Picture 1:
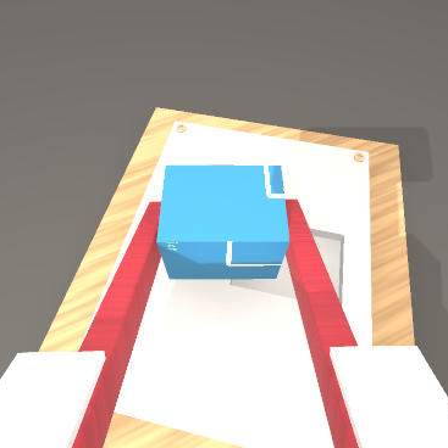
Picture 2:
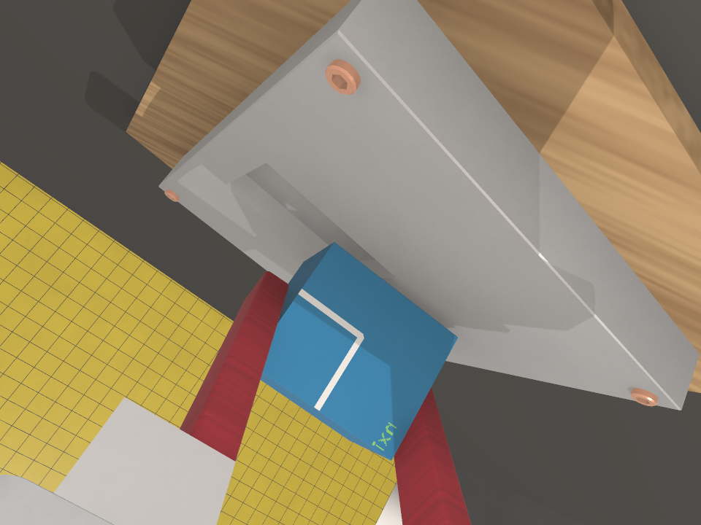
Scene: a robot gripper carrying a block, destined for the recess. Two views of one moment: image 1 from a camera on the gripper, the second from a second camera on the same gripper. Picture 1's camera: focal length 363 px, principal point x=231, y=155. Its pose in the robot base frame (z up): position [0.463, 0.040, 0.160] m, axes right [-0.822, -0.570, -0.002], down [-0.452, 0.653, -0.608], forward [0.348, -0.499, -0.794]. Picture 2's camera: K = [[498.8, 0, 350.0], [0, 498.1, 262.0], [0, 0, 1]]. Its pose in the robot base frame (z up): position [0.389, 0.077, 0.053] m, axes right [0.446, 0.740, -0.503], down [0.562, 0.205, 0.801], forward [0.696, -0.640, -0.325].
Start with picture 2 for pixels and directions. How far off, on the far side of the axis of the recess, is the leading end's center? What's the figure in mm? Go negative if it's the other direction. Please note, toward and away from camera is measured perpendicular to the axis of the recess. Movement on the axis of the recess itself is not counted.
12.0
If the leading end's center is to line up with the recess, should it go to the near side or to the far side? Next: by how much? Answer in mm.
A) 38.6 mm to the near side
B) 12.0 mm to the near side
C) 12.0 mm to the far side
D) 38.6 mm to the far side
B
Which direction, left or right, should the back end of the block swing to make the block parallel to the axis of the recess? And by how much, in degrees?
right, 1°
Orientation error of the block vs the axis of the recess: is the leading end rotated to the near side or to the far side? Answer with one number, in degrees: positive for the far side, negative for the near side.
1
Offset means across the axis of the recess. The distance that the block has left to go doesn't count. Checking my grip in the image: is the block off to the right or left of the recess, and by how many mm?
Right, 27.5 mm
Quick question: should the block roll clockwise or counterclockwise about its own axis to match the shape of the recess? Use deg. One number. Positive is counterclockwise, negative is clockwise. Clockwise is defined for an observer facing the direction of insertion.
-13
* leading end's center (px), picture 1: x=223, y=243
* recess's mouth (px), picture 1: x=289, y=258
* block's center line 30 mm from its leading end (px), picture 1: x=223, y=211
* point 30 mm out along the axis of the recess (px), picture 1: x=299, y=228
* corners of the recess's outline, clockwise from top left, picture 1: x=244, y=215, x=344, y=234, x=341, y=309, x=229, y=284
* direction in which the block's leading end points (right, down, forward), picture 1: [-0.03, 0.60, 0.80]
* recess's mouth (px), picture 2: x=307, y=229
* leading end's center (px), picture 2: x=375, y=296
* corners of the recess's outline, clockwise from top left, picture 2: x=224, y=185, x=266, y=162, x=396, y=277, x=336, y=277
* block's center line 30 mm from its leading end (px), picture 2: x=322, y=381
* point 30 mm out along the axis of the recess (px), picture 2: x=247, y=318
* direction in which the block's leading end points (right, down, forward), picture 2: [0.52, -0.78, 0.34]
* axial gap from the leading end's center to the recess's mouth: 2.2 mm
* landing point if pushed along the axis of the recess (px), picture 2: x=379, y=290
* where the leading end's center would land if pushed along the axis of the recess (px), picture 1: x=223, y=245
